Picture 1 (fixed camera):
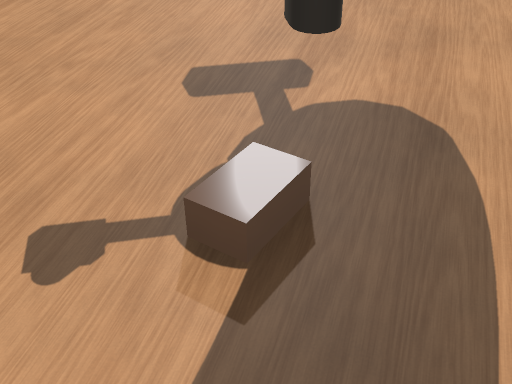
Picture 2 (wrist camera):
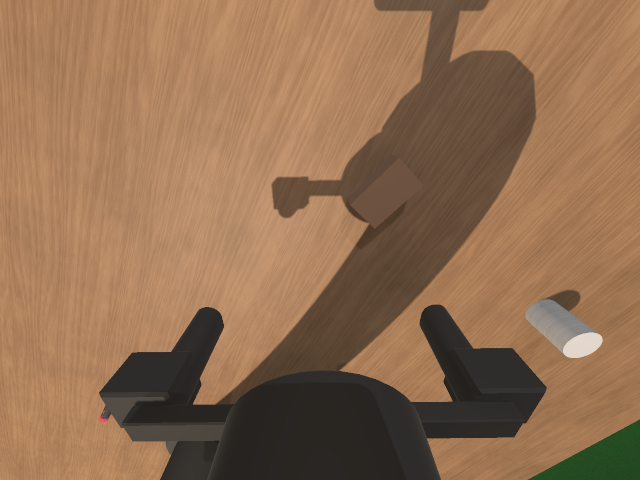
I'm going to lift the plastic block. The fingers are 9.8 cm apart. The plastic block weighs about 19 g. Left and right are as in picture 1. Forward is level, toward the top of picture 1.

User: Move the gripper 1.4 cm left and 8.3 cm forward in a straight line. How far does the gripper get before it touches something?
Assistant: All the way
